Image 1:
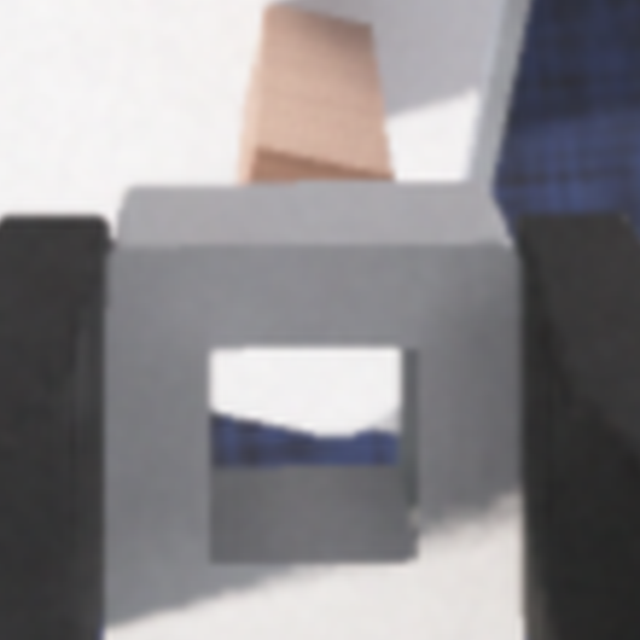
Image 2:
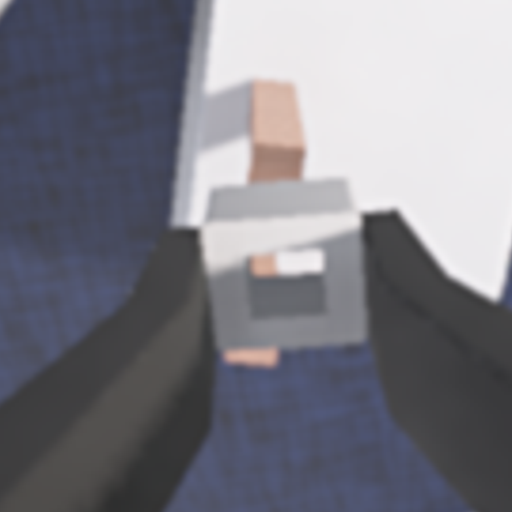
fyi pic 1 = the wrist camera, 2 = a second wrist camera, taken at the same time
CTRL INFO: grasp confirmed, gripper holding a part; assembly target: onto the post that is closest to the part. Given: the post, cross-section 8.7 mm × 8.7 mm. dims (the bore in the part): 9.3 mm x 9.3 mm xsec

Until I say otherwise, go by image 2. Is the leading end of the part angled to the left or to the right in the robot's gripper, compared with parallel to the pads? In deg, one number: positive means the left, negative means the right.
-1.9
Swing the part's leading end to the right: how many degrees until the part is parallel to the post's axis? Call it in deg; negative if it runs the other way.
-1.5
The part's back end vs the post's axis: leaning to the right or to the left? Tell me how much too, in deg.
1.5° left
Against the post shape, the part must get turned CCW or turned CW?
CW
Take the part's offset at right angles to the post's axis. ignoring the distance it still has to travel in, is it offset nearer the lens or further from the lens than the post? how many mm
further from the lens, 1.0 mm
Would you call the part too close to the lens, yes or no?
No
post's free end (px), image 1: (310, 231)
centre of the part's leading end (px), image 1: (305, 370)
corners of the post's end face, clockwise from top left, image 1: (255, 145), (395, 175), (365, 317), (225, 287)
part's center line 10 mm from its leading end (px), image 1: (312, 441)
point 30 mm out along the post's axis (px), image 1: (314, 417)
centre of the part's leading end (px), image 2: (285, 243)
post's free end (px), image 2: (277, 170)
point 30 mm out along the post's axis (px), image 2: (282, 247)
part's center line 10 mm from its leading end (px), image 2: (286, 278)
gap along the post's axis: 26.5 mm
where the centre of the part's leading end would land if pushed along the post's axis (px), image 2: (280, 175)
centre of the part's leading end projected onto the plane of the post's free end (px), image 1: (303, 215)
